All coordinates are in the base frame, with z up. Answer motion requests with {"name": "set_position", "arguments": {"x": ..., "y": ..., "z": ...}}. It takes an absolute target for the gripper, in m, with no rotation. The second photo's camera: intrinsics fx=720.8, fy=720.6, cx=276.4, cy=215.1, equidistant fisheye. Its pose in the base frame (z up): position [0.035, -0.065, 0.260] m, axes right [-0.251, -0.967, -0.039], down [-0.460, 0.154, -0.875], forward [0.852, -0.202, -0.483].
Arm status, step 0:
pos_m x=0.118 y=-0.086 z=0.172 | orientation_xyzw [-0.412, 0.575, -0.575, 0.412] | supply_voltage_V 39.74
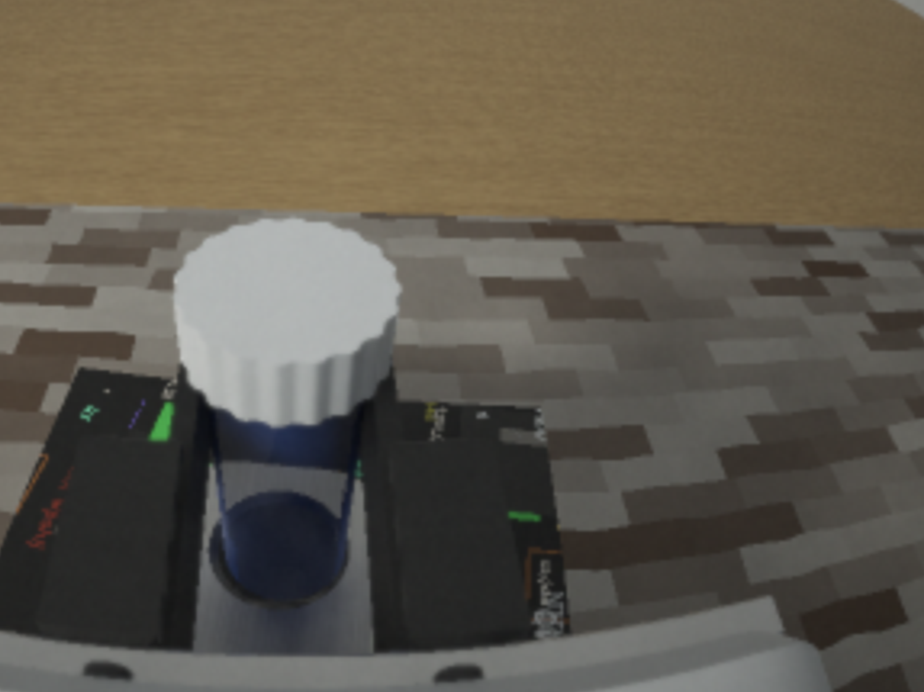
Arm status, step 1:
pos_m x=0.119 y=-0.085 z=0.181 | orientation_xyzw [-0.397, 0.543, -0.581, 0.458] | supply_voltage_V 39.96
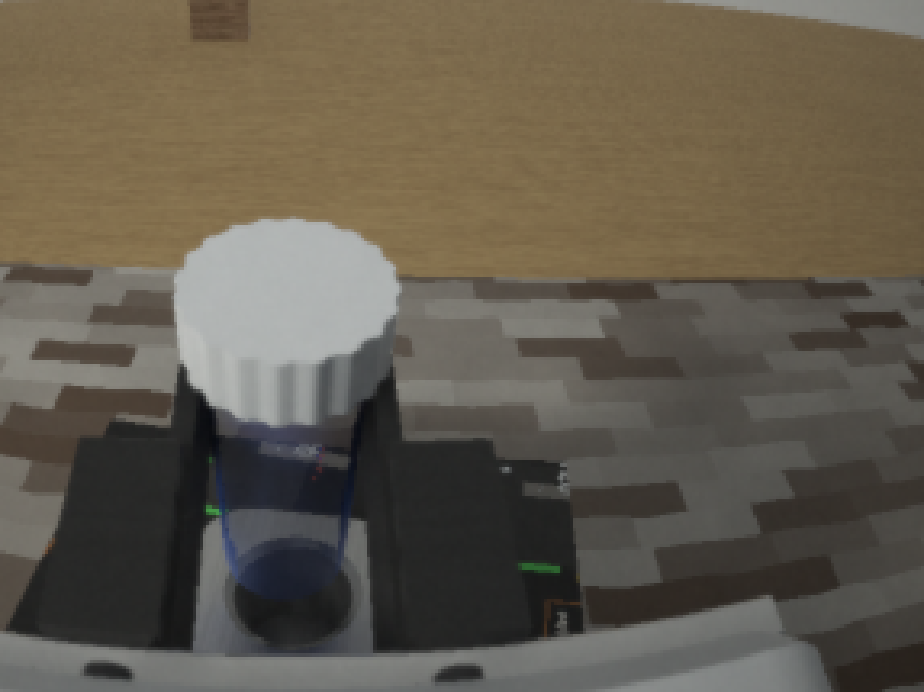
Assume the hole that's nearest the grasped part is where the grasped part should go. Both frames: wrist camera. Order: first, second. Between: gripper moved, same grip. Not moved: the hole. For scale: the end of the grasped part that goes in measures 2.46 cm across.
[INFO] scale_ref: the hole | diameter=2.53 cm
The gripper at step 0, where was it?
x=0.118 y=-0.086 z=0.172
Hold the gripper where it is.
{"name": "set_position", "arguments": {"x": 0.119, "y": -0.085, "z": 0.181}}
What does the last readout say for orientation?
[-0.397, 0.543, -0.581, 0.458]
